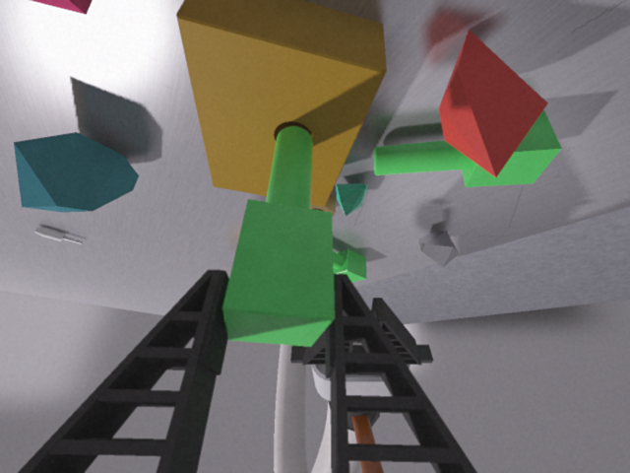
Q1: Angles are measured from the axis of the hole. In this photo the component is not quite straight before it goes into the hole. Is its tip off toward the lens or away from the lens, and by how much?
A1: Away from the lens, 10°
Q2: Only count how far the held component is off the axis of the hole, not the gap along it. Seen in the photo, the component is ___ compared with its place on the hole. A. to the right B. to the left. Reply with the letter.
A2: A
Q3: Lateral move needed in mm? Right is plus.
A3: -1 mm
